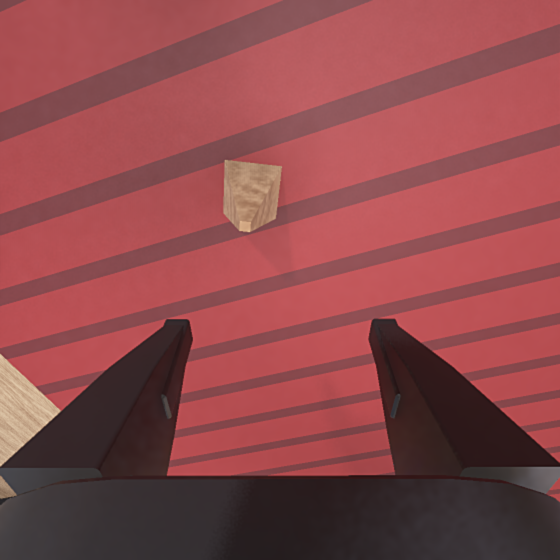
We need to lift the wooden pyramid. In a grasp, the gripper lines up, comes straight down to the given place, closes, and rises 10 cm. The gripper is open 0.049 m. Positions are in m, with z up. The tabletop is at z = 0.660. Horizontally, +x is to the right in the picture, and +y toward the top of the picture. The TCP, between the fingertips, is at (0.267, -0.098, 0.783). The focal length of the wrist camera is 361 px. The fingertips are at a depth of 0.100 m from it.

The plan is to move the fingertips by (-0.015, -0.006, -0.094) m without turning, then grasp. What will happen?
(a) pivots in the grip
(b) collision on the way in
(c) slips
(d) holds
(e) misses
d

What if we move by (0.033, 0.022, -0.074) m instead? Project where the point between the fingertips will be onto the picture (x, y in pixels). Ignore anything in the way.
(359, 167)

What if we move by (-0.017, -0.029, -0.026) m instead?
(235, 340)

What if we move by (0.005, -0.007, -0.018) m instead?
(296, 307)

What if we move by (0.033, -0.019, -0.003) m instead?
(385, 369)
